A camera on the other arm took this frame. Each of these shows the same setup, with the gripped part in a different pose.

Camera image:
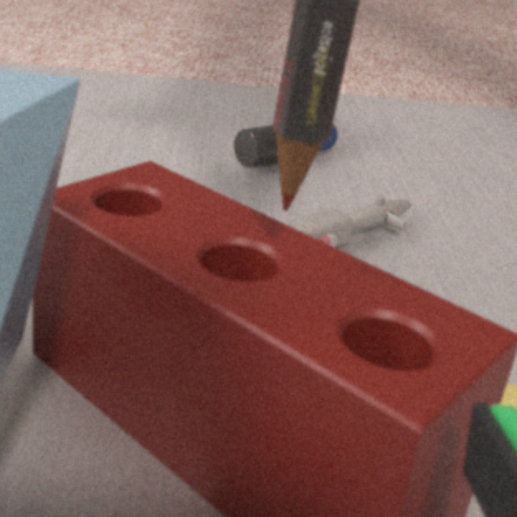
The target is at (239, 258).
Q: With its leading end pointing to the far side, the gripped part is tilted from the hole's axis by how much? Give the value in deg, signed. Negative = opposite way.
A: 0.0
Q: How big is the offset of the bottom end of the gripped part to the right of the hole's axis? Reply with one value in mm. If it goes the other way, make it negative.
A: +7.2

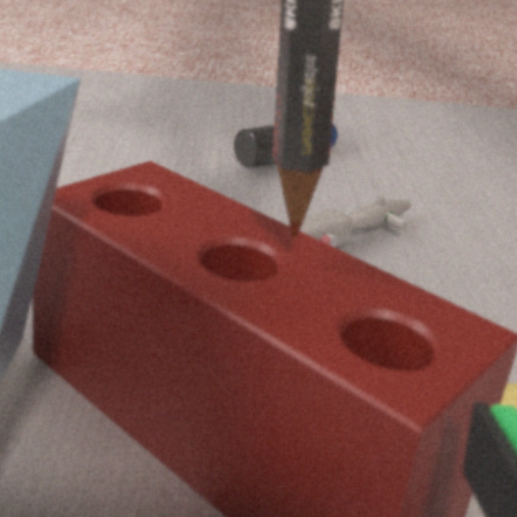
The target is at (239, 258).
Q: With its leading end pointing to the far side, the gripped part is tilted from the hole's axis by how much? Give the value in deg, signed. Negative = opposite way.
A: +0.7
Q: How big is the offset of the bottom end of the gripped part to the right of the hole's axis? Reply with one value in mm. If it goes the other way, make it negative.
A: +9.7

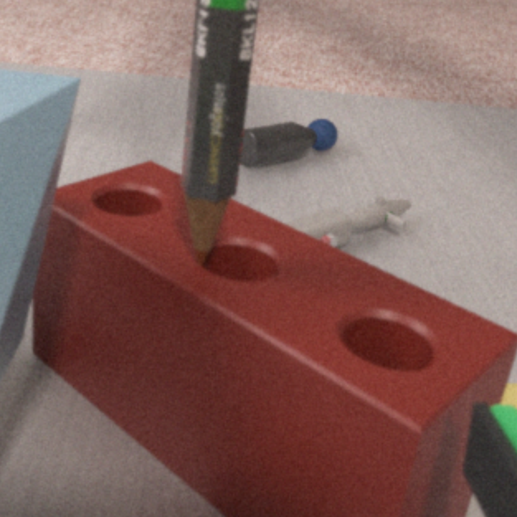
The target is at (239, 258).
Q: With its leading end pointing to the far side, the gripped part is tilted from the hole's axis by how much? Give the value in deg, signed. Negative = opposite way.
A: -1.2
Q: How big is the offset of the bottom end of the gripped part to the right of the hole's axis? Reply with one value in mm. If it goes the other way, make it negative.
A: -7.2
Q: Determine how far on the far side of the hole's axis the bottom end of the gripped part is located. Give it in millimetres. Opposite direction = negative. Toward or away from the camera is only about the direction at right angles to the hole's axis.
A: -4.5

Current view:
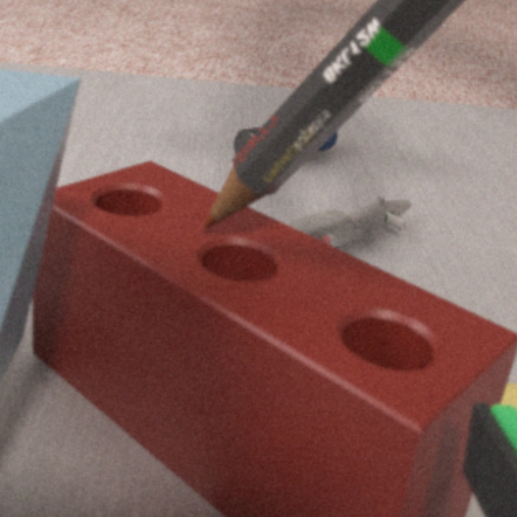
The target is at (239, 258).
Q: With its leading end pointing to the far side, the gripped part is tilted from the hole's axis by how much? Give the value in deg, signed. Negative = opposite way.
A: +10.6
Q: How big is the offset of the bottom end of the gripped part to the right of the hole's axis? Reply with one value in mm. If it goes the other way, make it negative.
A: -7.2
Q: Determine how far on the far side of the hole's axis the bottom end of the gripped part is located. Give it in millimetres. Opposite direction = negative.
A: +5.6

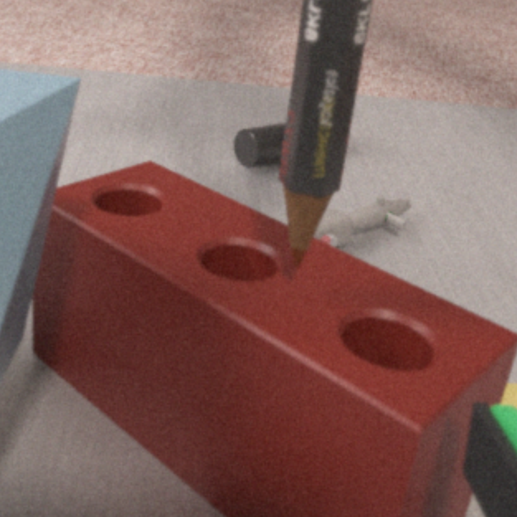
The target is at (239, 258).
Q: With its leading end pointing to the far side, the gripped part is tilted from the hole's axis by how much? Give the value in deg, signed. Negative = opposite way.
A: -1.1
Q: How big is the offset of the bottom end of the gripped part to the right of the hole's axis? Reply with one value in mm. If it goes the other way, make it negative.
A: +10.3
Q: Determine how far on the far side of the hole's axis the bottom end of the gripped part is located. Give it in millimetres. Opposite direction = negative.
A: -9.5
